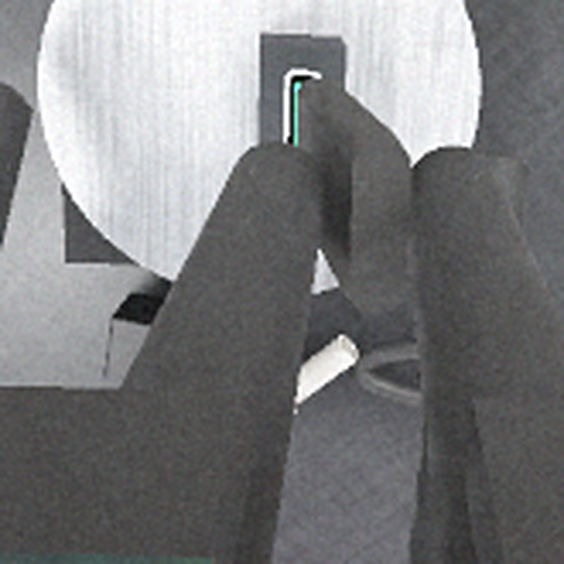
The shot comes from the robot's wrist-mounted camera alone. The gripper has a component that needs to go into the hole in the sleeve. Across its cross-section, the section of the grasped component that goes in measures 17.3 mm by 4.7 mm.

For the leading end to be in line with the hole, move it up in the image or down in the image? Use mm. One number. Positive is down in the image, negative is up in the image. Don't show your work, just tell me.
2
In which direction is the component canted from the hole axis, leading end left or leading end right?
left
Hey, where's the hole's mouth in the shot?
(301, 119)
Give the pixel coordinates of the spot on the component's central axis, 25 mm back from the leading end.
(336, 171)
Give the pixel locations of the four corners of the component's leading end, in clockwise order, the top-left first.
(292, 83), (319, 82), (318, 176), (293, 177)
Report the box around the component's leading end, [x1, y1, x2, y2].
[292, 82, 319, 177]
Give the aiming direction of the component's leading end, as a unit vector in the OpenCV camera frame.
[-0.24, -0.30, 0.92]
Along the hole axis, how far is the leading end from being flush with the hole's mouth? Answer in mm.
Hard to tell when looking along the axis: roughly 8 to 26 mm. A side view would help.
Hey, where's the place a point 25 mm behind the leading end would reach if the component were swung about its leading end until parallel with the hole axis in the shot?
(314, 172)
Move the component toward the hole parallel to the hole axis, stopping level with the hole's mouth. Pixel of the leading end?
(301, 109)
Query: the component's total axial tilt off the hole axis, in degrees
7.5
